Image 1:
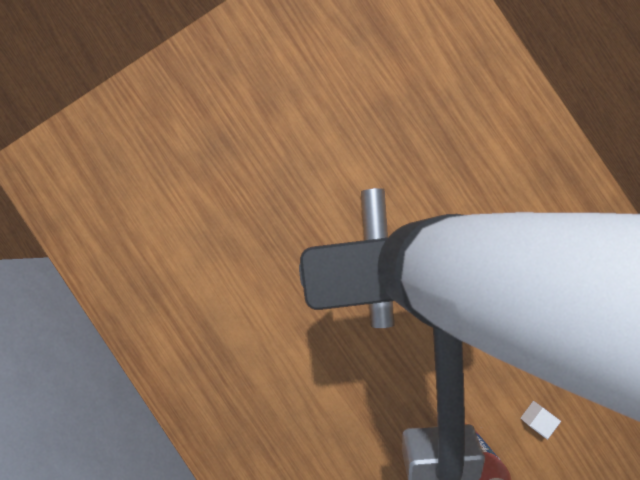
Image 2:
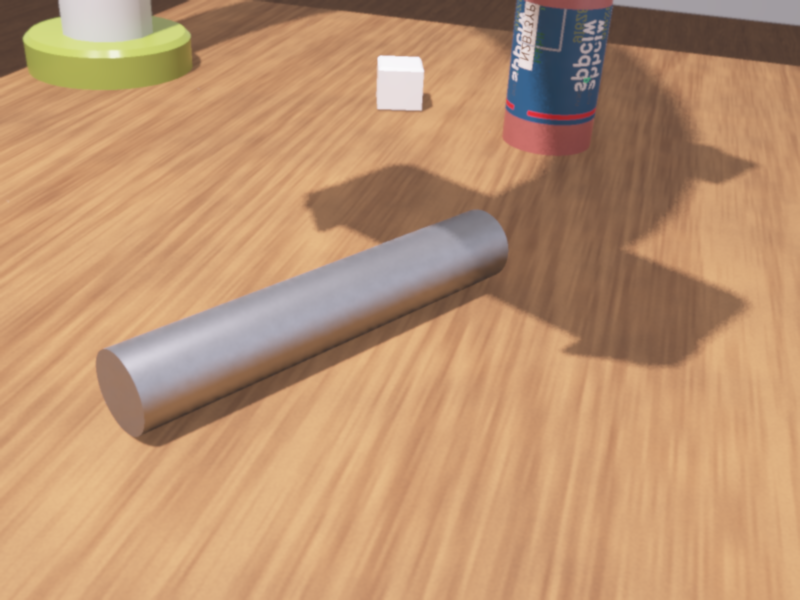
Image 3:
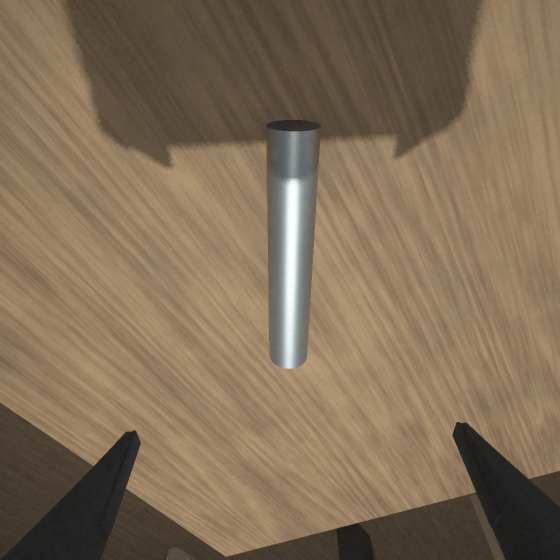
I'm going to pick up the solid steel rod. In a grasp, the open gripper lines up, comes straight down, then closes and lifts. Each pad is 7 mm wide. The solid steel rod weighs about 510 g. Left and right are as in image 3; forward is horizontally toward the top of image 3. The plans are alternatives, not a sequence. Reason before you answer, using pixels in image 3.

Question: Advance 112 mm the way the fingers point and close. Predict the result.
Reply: Open fingertips: (200, 259) and (378, 253)
Their height above the table: 5 mm
Way in: clear.
The fingers overlap it by 19 mm from their tips.
Width at the pads: 24 mm
Once gripped, the pads press on it head-on.
Weight: about 510 g
Center of mass: (290, 261), 1 mm horizontally from the middle of where it's gripped
The pads can hold that.
Answer: It's held firmly, and lifts cleanly.

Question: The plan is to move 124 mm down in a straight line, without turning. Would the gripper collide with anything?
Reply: Path of the gripper's tip: (294, 432) to (288, 246)
Height above the table: 117 mm to -6 mm
After 118 mm, a finger hits the table at (376, 253).
Answer: Yes

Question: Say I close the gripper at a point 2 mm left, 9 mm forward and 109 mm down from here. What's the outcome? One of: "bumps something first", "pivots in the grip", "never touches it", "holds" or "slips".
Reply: Open fingertips: (192, 247) and (376, 240)
Their height above the table: 8 mm
Way in: clear.
The fingers overlap it by 16 mm from their tips.
Width at the pads: 24 mm
Once gripped, the pads press on it head-on.
Weight: about 510 g
Center of mass: (290, 261), 8 mm horizontally from the middle of where it's gripped
The pads can hold that.
Answer: holds

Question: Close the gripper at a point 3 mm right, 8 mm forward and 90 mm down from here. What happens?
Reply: Open fingertips: (196, 266) and (396, 260)
Their height above the table: 27 mm
Way in: clear.
Between the pads: nothing. They close 3 mm short of it.
Answer: The fingers miss it, and close on air.

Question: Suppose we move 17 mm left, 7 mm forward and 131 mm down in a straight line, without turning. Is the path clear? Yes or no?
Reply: Path of the gripper's tip: (294, 432) to (259, 230)
Height above the table: 117 mm to -14 mm
After 119 mm, a finger hits the table at (351, 244).
Answer: No
